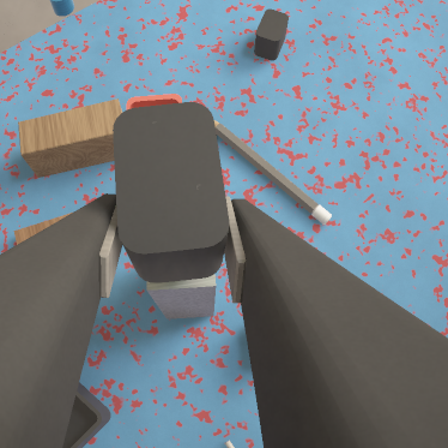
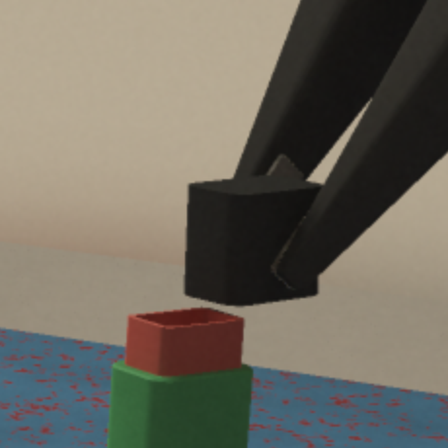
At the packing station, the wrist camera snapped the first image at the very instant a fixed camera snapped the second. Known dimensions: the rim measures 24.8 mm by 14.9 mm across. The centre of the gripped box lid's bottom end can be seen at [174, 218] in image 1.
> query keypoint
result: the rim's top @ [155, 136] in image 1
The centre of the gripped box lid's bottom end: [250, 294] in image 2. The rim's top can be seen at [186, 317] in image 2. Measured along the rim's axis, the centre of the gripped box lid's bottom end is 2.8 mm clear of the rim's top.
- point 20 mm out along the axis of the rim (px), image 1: [146, 96]
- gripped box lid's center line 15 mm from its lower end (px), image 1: [171, 195]
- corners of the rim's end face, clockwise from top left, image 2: [123, 315], [205, 306], [248, 319], [166, 328]
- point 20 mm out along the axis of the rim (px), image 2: [192, 232]
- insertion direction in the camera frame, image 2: [-0.04, 0.98, 0.19]
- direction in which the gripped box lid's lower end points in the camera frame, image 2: [-0.01, 0.98, 0.18]
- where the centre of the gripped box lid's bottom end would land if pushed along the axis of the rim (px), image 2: [250, 306]
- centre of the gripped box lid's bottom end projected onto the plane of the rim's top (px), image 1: [174, 222]
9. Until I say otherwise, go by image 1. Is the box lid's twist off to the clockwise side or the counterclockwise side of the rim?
counterclockwise
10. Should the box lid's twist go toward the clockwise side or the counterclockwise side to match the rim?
clockwise
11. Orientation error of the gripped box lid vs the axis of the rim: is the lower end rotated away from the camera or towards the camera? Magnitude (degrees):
1° towards
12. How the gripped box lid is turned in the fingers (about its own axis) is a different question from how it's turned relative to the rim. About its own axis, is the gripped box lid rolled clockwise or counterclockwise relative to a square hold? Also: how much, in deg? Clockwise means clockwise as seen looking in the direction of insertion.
8° counterclockwise
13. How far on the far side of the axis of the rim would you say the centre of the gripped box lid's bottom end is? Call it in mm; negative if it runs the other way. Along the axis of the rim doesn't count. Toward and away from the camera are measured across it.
-23
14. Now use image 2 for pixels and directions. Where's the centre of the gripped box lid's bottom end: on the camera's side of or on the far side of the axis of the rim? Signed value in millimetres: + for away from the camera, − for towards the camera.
18
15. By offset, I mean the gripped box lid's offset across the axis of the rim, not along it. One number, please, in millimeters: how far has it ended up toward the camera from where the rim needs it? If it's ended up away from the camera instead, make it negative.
-18 mm
